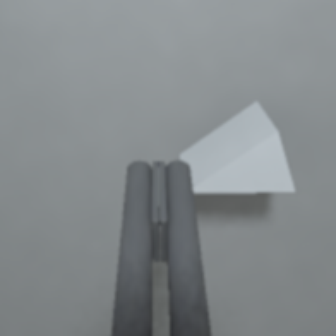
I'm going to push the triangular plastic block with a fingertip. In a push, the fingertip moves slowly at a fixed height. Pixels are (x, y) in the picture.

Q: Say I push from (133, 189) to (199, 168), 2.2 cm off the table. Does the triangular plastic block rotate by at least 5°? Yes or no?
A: No

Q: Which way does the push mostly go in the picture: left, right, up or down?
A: right
